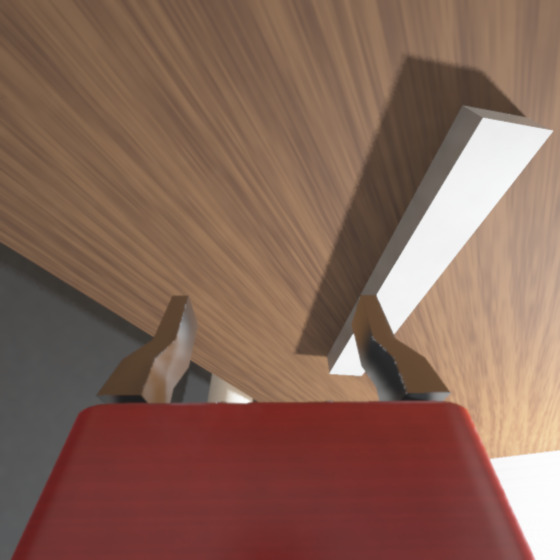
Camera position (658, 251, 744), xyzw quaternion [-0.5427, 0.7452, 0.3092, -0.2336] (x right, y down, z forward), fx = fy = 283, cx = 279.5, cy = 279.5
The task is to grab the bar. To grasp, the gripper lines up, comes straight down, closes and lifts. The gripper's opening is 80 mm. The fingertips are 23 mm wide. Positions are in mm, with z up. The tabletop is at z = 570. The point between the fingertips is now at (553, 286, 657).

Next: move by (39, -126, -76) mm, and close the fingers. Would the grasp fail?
Yes

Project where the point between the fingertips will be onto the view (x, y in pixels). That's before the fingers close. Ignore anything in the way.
(491, 92)

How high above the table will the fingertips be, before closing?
11 mm

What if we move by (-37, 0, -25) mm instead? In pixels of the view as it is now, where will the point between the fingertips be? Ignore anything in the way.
(293, 314)

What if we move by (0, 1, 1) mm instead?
(273, 313)

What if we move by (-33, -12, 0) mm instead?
(312, 341)

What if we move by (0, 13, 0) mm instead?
(251, 315)
